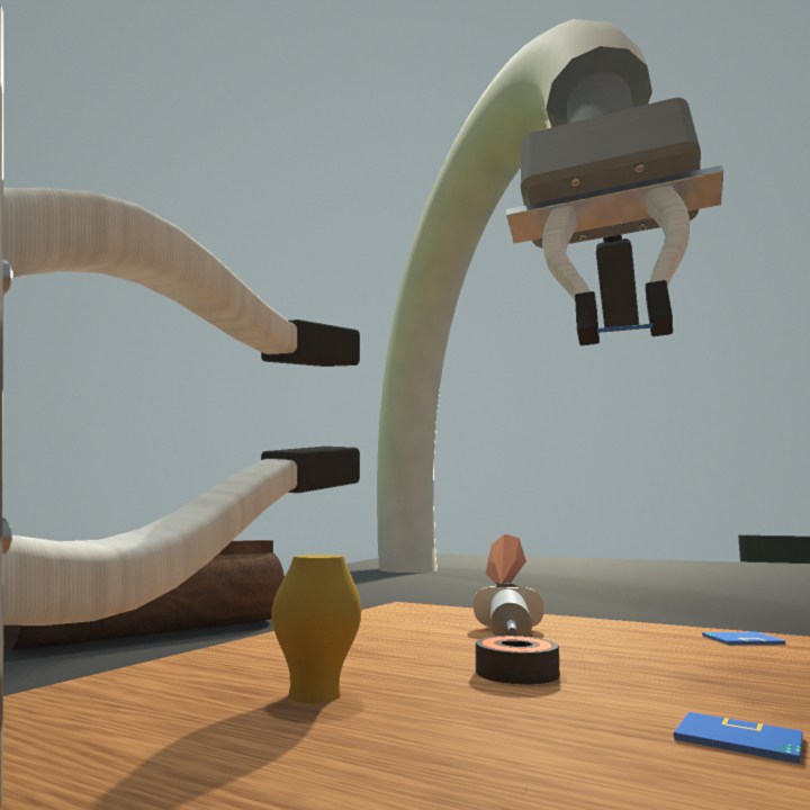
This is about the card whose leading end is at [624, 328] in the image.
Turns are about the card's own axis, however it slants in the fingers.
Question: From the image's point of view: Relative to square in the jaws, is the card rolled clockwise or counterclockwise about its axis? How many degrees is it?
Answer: clockwise, 3°
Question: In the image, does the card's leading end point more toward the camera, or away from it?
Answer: toward
